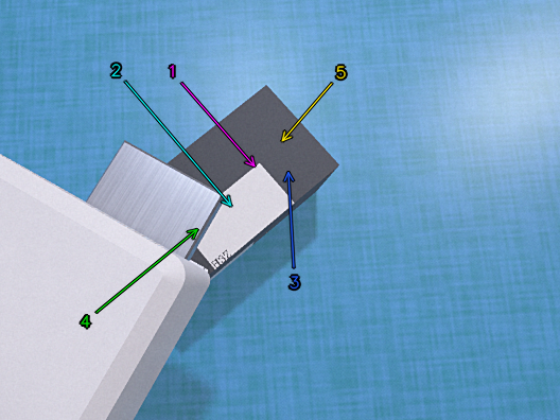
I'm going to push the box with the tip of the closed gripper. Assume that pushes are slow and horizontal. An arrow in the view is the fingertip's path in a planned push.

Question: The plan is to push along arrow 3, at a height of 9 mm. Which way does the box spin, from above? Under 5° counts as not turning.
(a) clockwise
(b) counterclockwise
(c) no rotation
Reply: b
